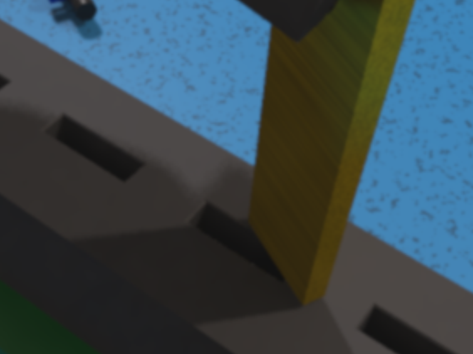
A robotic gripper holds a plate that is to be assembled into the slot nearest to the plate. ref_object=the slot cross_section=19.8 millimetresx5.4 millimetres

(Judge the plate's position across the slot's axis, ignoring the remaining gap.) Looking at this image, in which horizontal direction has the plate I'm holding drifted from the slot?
To the right.
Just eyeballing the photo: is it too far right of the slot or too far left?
It's too far right.
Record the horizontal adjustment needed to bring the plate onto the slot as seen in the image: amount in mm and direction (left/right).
7.3 mm left
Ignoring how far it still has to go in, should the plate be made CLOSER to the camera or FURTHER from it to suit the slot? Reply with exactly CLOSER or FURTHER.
FURTHER
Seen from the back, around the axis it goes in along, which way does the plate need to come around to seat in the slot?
Counterclockwise
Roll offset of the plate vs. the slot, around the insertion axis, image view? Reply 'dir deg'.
cw 26
